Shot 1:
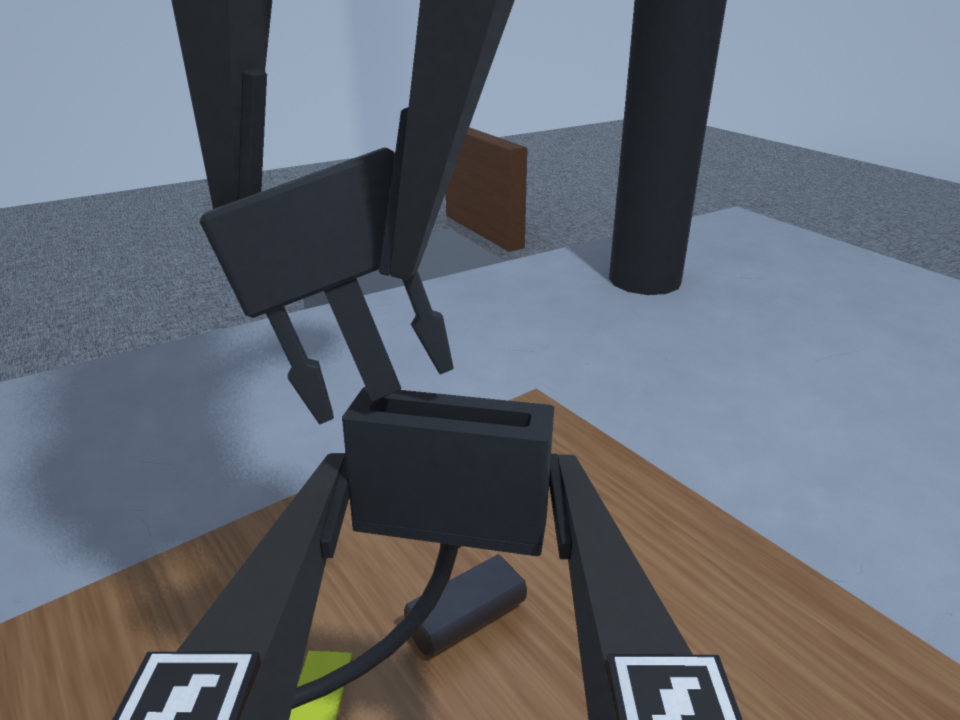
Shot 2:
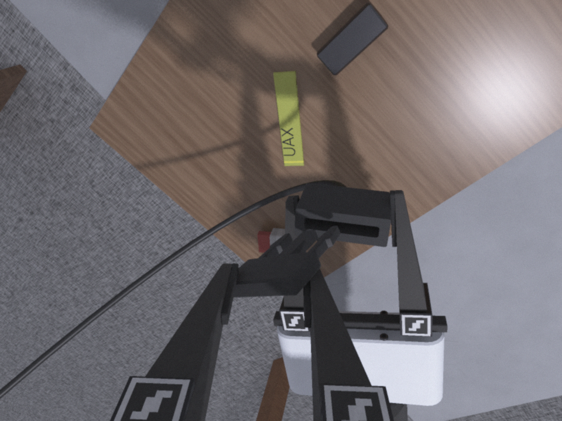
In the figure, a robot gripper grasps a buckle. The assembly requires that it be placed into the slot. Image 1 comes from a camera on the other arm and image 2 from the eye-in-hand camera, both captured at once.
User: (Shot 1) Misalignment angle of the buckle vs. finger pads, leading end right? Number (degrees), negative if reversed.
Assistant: 29
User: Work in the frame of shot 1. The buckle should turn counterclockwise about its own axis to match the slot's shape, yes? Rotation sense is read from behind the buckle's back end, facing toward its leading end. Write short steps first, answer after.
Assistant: Across its leading end, its midline runs from [318, 420] to [452, 365]
Matched to the slot, that would run from [324, 405] to [452, 379]
So it's rolled about 27° counterclockwise
Answer: no
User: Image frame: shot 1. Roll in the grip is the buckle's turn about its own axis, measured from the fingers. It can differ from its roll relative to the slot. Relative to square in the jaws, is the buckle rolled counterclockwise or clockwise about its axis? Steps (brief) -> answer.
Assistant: Across its leading end, its midline runs from [318, 420] to [452, 365]
Square in the fingers, that would run from [324, 405] to [452, 379]
So it's rolled about 27° counterclockwise
Answer: counterclockwise
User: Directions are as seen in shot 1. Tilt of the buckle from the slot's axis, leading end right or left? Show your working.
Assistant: Leading end at [386, 392]
30 mm back along its center line: [333, 268]
If it were straight, that would be at [378, 264]
The difference has a component of 45.8 px left
At about 4.94 px/mm, that's 45.8 / 4.94 = 9.3 mm
Its back end leans asin(9.3 / 30) = 18° that way, so its leading end points right
Answer: right
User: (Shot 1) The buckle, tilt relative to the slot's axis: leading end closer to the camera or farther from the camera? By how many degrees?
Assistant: closer, 4°
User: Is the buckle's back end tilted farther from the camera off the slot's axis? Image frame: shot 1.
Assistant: yes
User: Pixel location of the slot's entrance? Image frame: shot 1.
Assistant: [449, 411]
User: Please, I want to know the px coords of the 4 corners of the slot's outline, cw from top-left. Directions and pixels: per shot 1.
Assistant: [376, 397], [532, 413], [528, 427], [367, 410]
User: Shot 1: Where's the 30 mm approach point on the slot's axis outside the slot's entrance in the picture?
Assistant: [448, 287]
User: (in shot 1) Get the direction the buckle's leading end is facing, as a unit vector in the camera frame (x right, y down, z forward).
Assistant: [0.31, 0.87, 0.39]
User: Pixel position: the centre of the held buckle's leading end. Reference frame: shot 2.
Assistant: [311, 234]
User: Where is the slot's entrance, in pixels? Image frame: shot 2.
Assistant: [340, 227]
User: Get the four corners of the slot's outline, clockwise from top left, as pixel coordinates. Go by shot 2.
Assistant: [304, 217], [380, 227], [378, 238], [303, 228]
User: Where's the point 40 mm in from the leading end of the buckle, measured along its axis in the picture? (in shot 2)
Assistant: [267, 277]
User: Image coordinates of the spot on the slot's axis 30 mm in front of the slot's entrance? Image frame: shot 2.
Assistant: [334, 262]
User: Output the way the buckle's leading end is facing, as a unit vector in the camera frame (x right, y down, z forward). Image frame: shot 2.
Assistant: [0.52, -0.41, 0.75]
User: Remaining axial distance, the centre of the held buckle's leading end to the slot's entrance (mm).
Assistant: 5.0 mm
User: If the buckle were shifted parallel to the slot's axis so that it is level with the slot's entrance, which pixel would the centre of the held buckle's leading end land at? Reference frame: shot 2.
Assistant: [312, 229]
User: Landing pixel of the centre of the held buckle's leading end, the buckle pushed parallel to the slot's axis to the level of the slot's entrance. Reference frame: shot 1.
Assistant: [387, 412]
